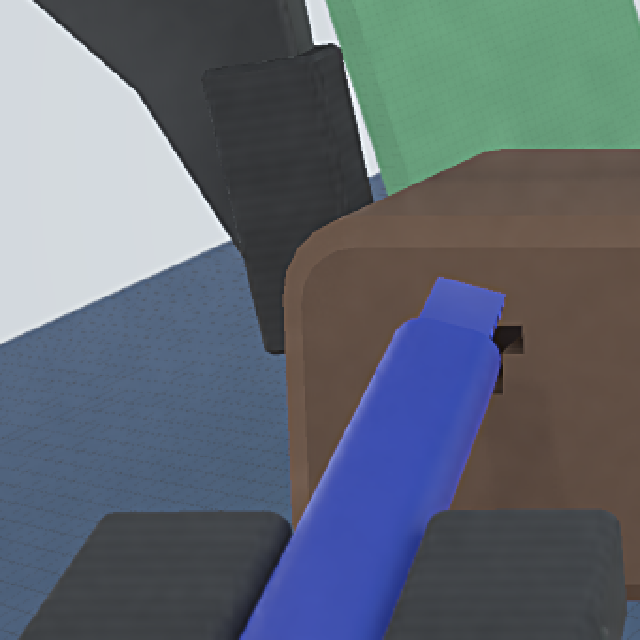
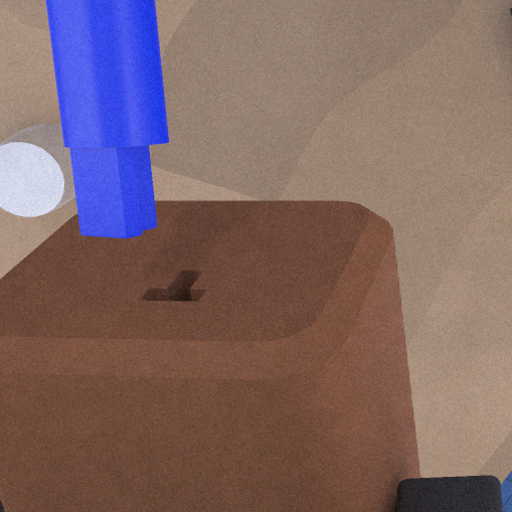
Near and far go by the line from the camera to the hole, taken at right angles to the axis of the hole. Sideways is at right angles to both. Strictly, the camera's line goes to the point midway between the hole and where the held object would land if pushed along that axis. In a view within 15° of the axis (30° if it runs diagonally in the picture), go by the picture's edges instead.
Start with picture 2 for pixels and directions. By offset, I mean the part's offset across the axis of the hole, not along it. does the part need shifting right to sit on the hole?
yes
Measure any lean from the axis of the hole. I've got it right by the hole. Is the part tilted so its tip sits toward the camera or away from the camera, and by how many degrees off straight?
Tip toward the camera, 15°
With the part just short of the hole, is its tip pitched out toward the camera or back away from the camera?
Out toward the camera
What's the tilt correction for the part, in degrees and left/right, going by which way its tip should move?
8° right
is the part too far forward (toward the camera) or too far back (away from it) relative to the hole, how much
too far forward, 3.9 mm
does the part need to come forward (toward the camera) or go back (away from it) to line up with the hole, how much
back, 3.9 mm
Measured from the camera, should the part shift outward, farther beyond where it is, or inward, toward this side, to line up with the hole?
Outward
